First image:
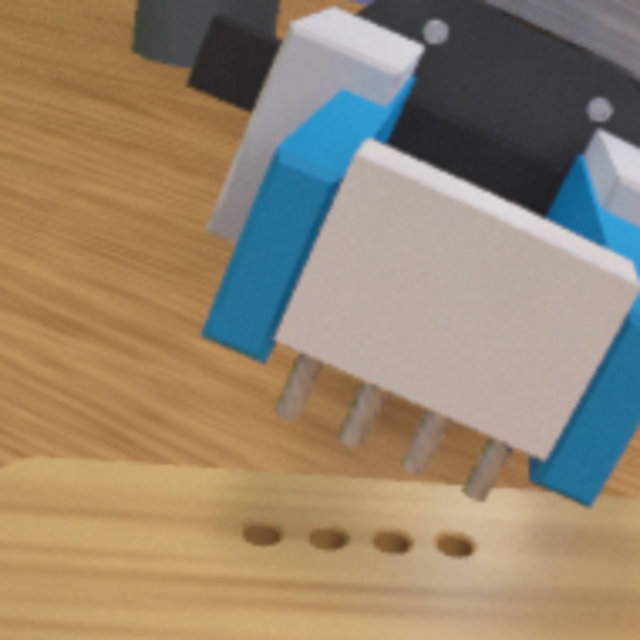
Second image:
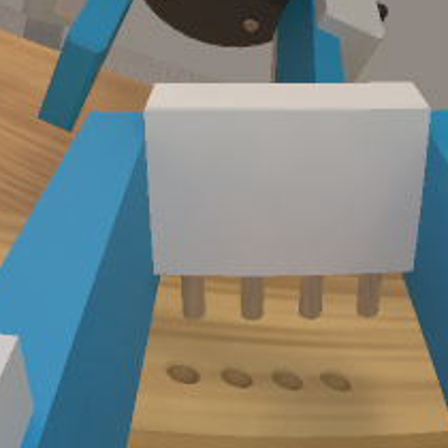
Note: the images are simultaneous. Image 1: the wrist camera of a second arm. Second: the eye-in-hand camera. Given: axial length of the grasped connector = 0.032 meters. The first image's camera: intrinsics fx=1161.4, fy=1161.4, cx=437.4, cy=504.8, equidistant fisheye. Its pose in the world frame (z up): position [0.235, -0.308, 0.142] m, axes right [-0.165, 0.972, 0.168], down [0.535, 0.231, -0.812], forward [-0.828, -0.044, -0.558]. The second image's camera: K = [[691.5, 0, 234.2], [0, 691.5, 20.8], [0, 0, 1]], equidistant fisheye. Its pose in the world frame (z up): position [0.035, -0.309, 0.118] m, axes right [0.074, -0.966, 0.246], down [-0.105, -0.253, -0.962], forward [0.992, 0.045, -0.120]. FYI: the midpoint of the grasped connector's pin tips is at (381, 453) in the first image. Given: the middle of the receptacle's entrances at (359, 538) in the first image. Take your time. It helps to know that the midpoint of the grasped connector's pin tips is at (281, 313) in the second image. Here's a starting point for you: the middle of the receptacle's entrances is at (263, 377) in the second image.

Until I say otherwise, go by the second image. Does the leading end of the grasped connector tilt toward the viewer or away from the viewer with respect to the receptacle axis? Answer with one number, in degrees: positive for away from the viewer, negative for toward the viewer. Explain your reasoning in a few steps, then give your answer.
If it were straight, the grasped connector would be seen about 61° from end-on
It's seen about 52° from end-on
Its upper end leans 61 - 52 = 9° toward the viewer, so its leading end points away from the viewer
Answer: 9

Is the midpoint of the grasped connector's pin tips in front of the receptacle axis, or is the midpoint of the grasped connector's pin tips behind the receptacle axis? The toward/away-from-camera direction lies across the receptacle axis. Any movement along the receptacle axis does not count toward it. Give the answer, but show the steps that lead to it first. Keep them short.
The second image: leading end at (281, 313), receptacle at (263, 377)
The first image: leading end at (381, 453), receptacle at (359, 538)
Let g be the gap along the axis, d the offset away from the second image's camera, and s the offset to the right in the second image
s ≈ -0.7 mm
In the second image it looks 9.4 mm out along the axis: 0.82 g + 0.57 d = 9.4
In the first image it looks 10.2 mm out along the axis: 0.81 g - 0.57 d + 0.16 s = 10.2
Solving: g = 12.1 mm, d = -0.9 mm
Answer: In front

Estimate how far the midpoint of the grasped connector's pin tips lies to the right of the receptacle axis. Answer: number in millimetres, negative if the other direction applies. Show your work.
Leading end at (281, 313), receptacle at (263, 377)
Gap along the axis ≈ 12.1 mm
Pushed straight in, it lands at (258, 379)
Its miss has a component of 4.5 px to the left
Scale that way ≈ 6.84 px/mm
Offset = 4.5 / 6.84 = 0.7 mm
Answer: -0.7

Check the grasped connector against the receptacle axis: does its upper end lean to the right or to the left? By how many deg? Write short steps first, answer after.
Leading end at (281, 313)
30 mm back along its center line: (286, 113)
If it were straight, that would be at (344, 112)
The difference has a component of 53.2 px to the left
At about 8.09 px/mm, that's 53.2 / 8.09 = 6.6 mm
Its upper end leans asin(6.6 / 30) = 13° that way, so its leading end points to the right
Answer: 13° left

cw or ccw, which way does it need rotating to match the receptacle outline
ccw

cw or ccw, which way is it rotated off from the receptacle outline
cw
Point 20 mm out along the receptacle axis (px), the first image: (382, 397)
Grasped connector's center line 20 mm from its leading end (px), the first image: (453, 306)
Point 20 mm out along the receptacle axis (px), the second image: (302, 263)
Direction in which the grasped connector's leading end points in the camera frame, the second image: [0.01, 0.97, 0.23]
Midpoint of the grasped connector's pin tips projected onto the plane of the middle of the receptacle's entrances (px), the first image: (367, 535)

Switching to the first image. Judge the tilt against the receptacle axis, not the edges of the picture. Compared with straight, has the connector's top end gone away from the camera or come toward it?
Away

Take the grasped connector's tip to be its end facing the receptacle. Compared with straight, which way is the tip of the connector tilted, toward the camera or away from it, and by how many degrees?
Toward the camera, 6°
